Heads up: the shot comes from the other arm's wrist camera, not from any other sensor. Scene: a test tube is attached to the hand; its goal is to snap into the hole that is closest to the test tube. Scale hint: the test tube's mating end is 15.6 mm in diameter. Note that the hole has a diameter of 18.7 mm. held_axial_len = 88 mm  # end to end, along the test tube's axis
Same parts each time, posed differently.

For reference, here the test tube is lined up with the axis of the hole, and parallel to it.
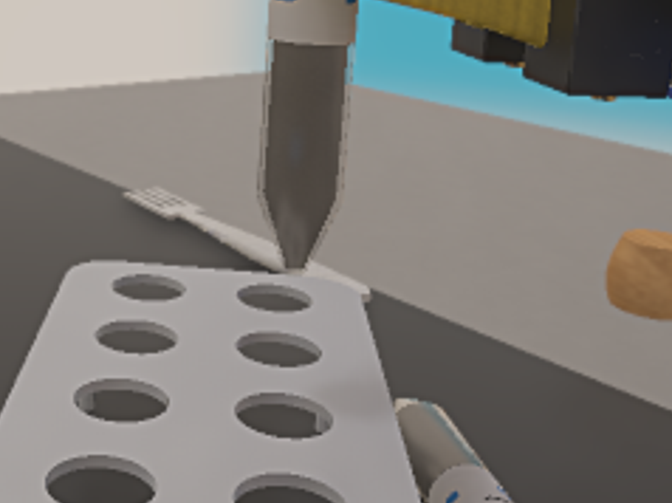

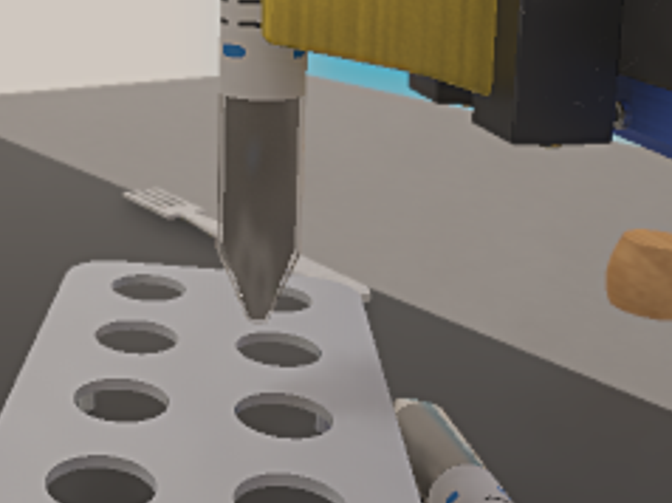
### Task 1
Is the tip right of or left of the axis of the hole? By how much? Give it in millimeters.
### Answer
left, 6.2 mm
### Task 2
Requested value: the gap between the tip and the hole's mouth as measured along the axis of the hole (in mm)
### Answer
18.6 mm

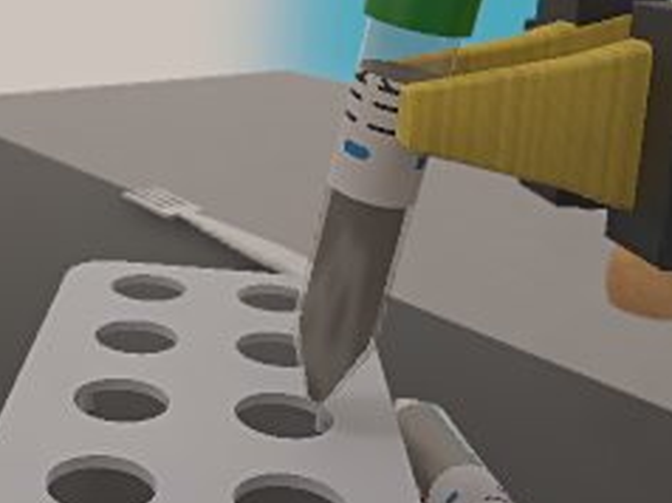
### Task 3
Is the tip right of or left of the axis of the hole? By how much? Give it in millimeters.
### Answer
right, 5.8 mm
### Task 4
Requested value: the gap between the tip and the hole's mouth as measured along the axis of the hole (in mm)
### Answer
3.4 mm

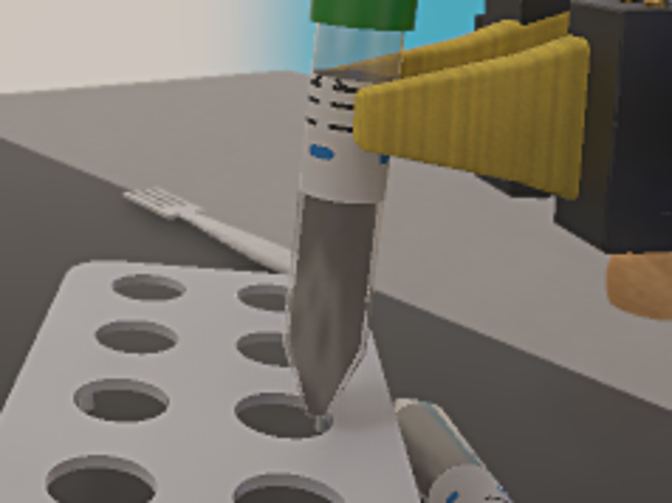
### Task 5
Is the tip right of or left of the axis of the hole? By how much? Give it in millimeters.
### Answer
right, 6.0 mm
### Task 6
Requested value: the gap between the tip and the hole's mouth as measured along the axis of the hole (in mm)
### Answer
0.2 mm

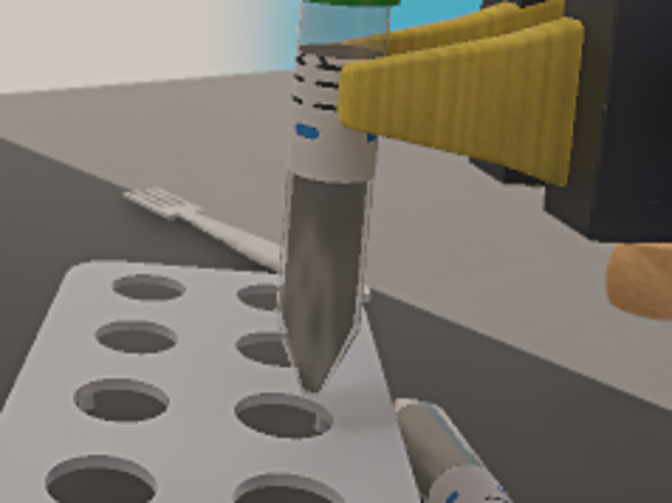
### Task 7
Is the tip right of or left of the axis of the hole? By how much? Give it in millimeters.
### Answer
right, 4.8 mm
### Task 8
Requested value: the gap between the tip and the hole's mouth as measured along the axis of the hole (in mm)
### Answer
5.0 mm
